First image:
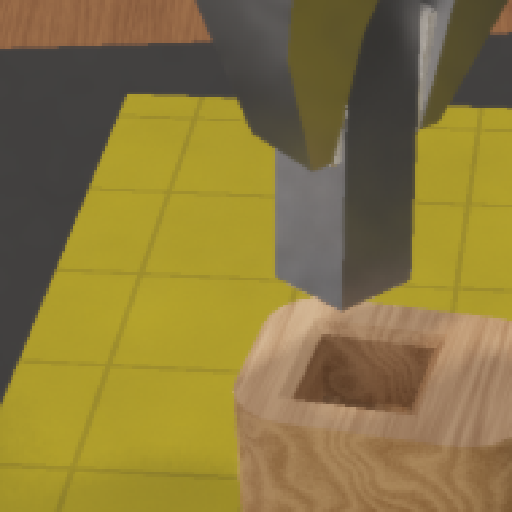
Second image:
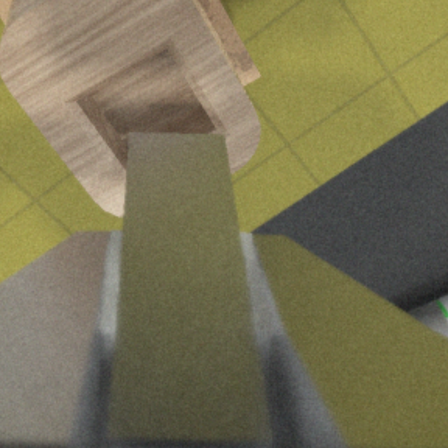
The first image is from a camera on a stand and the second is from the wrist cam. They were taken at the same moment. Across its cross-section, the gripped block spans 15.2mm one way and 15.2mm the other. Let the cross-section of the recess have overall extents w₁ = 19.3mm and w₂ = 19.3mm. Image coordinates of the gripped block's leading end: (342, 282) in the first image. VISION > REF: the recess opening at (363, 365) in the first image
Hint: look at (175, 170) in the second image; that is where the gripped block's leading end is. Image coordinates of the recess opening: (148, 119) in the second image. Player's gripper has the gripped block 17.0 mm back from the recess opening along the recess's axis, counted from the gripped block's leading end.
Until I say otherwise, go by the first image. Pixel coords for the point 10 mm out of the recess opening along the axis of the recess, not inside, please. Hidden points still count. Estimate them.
(362, 314)

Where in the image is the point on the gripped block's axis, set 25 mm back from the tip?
(345, 137)

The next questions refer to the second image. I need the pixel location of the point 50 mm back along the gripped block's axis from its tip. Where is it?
(184, 421)

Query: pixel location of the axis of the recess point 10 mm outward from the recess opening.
(153, 145)

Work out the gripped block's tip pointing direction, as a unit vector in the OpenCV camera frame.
[0.02, -0.54, 0.84]

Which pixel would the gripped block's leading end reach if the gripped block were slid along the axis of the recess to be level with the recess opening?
(164, 125)

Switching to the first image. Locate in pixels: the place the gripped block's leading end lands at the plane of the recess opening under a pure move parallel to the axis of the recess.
(345, 370)

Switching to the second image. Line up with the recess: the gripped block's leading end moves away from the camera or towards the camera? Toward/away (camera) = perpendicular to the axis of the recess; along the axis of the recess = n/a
Towards

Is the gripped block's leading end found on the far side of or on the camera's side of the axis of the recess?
Far side

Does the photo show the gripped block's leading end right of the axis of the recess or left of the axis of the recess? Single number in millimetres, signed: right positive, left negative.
2.7

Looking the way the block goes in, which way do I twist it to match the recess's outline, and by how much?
Counterclockwise, 31.4°
